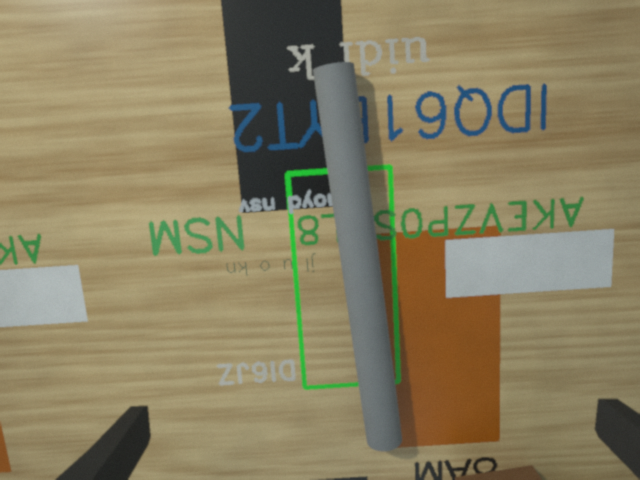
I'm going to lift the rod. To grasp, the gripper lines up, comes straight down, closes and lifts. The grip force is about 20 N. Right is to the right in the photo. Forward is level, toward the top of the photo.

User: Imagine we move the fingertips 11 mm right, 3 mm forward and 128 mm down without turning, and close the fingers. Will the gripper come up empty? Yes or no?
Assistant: No

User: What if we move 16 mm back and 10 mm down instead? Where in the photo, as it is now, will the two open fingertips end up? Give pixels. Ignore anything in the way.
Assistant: (170, 461) and (561, 455)

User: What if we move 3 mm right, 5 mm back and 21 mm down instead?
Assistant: (195, 390) and (554, 385)

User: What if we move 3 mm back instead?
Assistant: (150, 433) and (594, 426)
